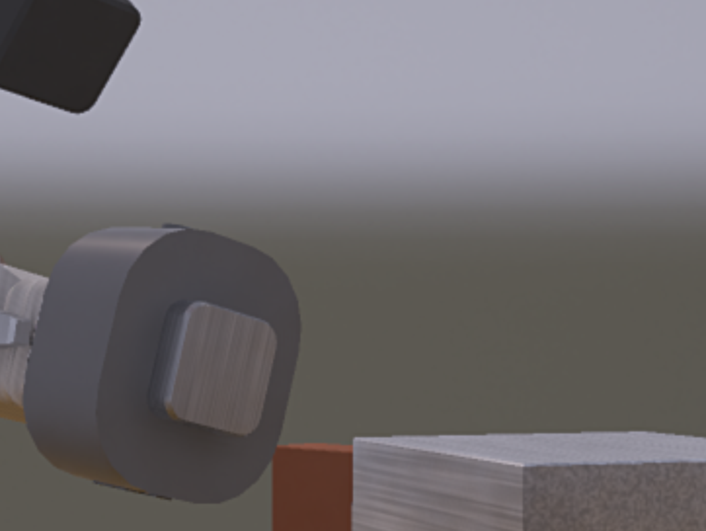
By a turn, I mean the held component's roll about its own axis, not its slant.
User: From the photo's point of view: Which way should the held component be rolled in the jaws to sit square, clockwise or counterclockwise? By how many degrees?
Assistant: counterclockwise, 6°
